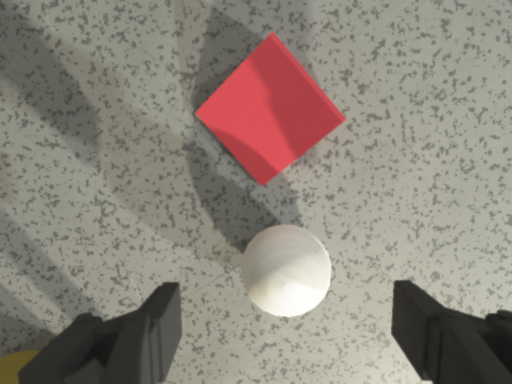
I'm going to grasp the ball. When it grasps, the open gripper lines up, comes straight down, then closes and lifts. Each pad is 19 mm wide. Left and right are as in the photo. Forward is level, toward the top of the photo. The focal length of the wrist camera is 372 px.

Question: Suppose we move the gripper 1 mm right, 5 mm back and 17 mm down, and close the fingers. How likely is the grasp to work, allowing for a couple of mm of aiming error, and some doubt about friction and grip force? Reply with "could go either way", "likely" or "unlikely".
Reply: likely

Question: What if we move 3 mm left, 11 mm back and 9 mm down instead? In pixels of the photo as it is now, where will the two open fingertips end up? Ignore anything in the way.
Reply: [179, 323] and [375, 322]

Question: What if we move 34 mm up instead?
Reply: [157, 365] and [434, 363]

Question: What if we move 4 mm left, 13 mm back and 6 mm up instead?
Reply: [167, 351] and [383, 349]

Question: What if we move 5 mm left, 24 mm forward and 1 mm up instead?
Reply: [163, 249] and [382, 247]

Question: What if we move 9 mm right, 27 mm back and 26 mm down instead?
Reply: [214, 337] and [386, 336]

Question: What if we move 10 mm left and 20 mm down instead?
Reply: [167, 286] and [351, 285]
